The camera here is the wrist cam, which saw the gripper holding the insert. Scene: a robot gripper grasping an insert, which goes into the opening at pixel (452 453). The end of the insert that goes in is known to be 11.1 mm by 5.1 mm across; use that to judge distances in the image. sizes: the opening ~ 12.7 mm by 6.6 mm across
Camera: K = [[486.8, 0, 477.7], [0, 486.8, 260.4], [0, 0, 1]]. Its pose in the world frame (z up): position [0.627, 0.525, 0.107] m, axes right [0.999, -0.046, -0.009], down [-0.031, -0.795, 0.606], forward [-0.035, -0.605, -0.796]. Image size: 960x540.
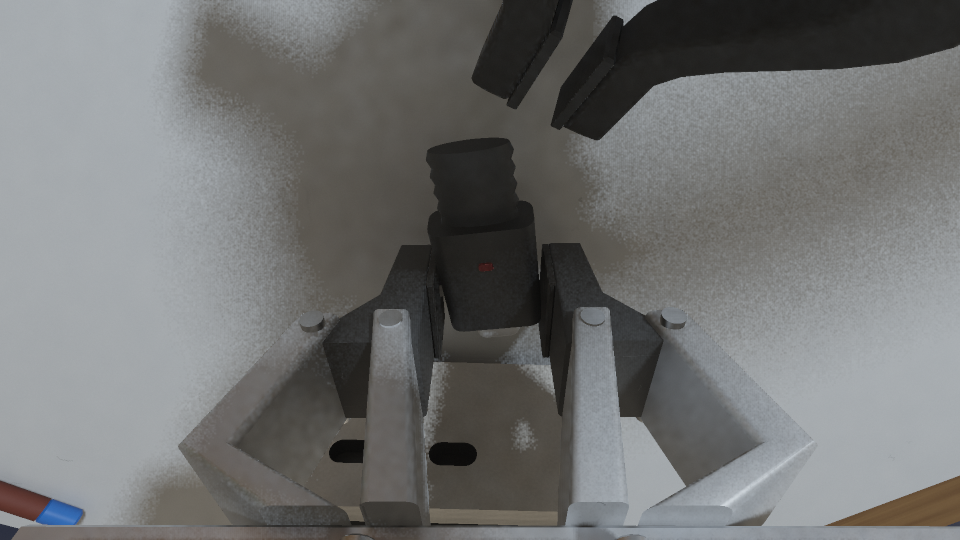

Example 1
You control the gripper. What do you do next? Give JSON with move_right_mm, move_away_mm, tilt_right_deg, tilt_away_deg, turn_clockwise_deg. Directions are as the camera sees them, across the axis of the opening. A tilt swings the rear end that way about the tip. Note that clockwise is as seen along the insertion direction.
{"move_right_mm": -10.5, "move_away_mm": -20.6, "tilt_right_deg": 10, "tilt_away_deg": 4, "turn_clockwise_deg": 0}
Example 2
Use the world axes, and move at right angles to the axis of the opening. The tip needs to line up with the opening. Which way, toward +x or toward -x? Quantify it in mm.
11 mm -x
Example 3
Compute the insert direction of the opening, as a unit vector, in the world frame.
[-0.08, -1.00, 0.00]
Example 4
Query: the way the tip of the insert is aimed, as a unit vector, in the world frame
[0.09, -0.99, -0.06]
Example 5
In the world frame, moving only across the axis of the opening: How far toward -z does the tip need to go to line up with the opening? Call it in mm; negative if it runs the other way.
-20
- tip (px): (498, 329)
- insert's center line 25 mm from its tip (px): (486, 258)
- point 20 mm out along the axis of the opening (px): (453, 407)
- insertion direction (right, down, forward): [-0.03, 0.80, 0.61]
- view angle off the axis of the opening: 31.1°
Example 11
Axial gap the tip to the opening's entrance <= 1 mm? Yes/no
no
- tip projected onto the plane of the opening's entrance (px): (493, 391)
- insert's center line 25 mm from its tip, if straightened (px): (505, 253)
